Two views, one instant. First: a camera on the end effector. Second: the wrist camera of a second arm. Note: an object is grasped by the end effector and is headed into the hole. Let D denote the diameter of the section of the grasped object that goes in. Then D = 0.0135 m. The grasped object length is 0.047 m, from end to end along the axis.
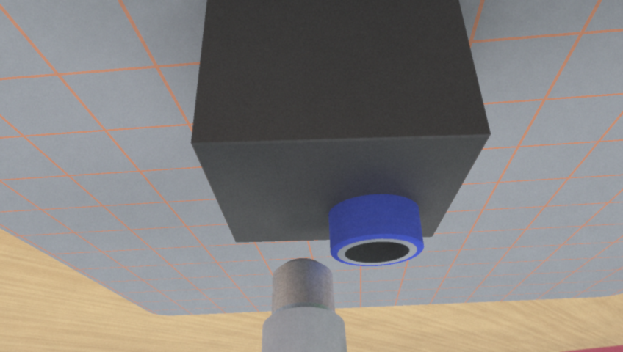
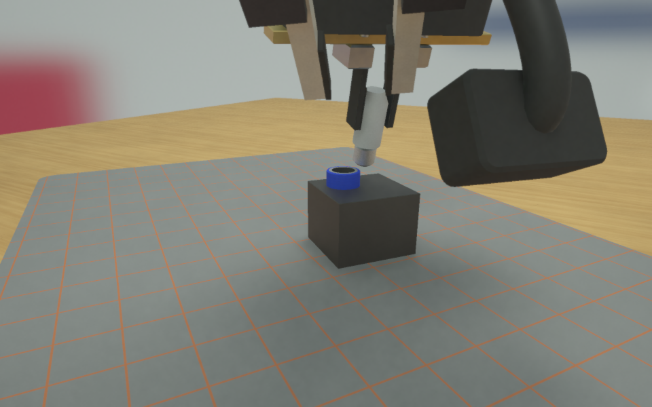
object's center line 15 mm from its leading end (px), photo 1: (303, 332)
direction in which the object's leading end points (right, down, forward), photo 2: [-0.10, 0.82, 0.56]
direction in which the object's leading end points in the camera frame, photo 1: [-0.04, -0.72, 0.70]
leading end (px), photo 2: (363, 163)
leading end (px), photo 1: (302, 269)
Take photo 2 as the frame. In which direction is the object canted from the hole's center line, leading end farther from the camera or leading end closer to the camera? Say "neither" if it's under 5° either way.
farther
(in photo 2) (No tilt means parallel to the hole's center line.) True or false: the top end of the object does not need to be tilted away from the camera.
False
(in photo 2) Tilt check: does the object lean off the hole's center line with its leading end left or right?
left
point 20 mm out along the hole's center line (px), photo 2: (344, 136)
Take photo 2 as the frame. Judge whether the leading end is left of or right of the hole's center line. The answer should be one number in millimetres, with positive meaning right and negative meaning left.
11.9
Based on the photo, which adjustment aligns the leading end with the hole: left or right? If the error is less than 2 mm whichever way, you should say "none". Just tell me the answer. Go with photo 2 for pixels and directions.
left
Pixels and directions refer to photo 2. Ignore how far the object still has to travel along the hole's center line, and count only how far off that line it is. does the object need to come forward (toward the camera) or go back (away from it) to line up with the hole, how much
forward, 13.0 mm
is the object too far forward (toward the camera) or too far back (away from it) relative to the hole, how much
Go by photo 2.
too far back, 13.0 mm
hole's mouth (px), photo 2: (343, 170)
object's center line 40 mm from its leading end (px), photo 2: (373, 101)
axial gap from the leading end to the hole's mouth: 1.5 mm
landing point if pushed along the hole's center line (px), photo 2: (363, 165)
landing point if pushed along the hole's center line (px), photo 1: (302, 263)
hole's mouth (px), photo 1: (376, 252)
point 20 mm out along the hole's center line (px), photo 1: (385, 349)
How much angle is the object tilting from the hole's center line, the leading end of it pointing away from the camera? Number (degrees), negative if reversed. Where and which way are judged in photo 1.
16.0
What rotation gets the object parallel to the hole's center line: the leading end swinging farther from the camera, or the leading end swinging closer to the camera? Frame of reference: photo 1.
closer
